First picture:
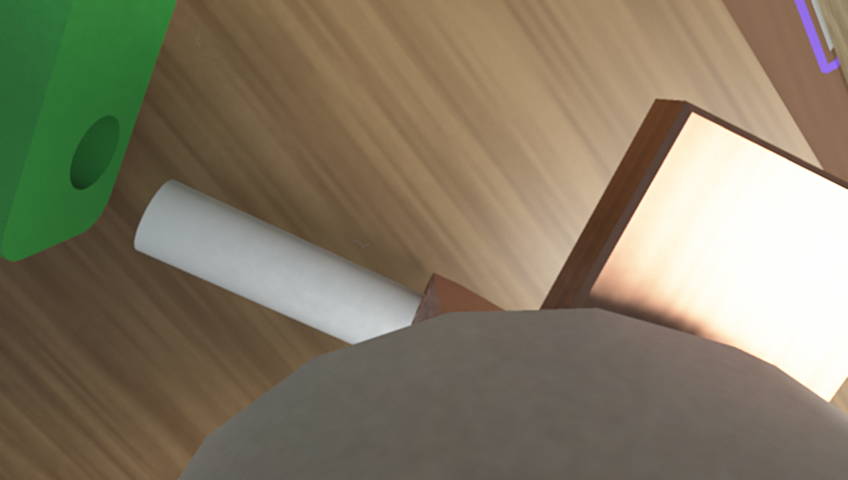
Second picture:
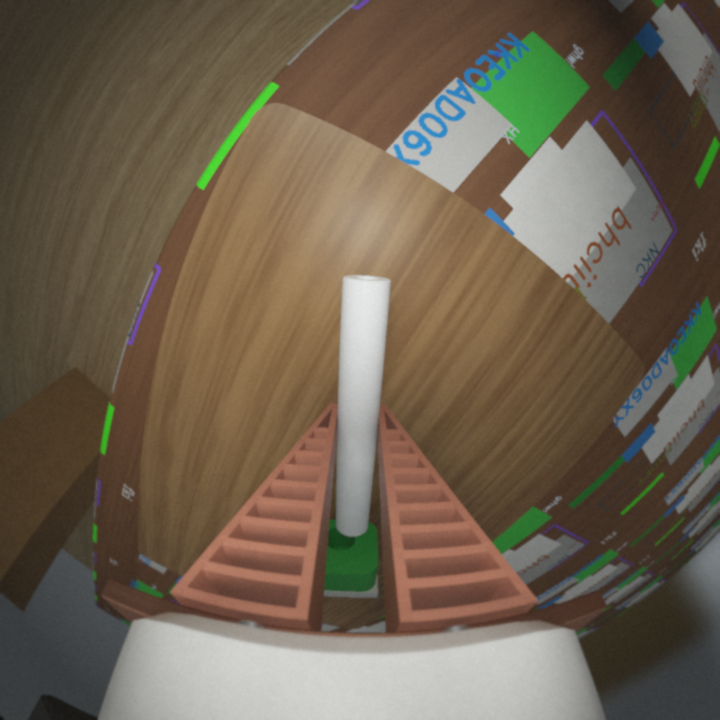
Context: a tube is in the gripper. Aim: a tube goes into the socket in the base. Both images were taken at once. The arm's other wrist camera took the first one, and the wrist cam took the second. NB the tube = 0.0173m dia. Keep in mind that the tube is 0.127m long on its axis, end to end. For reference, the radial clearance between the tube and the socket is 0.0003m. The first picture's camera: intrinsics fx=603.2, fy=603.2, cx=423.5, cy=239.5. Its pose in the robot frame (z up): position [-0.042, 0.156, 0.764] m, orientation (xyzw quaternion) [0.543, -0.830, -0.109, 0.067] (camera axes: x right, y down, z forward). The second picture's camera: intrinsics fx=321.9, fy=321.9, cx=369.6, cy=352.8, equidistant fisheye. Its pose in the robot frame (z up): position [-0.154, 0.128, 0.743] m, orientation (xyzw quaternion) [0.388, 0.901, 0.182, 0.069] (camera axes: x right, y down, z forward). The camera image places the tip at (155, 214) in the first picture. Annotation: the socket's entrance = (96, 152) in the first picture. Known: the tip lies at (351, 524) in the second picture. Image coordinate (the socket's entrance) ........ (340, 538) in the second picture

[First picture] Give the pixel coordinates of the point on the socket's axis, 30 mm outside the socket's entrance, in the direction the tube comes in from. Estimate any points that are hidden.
(225, 210)

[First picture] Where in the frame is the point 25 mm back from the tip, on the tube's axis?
(261, 262)

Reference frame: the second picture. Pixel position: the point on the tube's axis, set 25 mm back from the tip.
(353, 493)

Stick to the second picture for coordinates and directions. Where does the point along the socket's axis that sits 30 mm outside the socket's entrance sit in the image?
(338, 506)

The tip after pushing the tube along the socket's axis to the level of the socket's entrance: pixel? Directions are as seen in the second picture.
(351, 541)

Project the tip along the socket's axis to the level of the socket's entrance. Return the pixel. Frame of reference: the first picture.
(82, 182)

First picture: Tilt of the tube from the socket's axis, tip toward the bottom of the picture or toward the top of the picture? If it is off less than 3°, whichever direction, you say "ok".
ok

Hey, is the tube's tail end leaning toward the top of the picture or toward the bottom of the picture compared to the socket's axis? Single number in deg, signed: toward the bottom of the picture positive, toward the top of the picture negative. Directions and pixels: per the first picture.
1

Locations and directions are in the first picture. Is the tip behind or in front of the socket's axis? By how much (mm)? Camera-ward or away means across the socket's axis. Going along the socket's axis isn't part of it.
Behind, 1 mm

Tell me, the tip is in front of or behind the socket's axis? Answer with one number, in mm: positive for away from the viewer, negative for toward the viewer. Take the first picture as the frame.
1

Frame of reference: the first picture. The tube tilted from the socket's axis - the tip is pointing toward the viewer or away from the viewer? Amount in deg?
Toward, 3°

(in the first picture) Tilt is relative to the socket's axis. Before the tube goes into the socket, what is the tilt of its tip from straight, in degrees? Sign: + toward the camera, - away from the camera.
+3°

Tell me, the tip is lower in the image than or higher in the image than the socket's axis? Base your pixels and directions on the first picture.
Lower

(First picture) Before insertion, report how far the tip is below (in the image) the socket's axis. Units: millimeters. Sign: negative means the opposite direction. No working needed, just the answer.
7

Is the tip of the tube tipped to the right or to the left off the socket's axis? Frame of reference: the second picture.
Left

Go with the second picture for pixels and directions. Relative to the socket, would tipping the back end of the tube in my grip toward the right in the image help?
No
